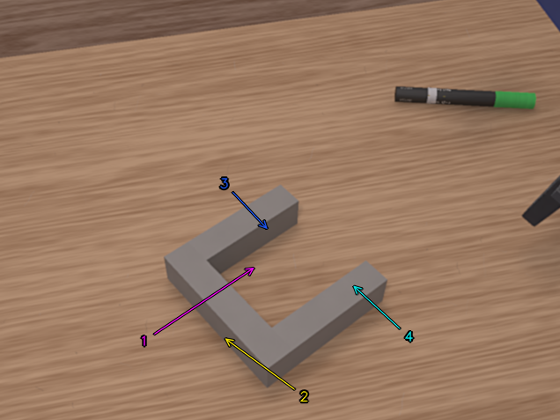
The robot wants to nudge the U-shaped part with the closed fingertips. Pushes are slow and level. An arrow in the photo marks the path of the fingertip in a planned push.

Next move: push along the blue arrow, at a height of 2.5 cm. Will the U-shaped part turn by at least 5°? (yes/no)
yes
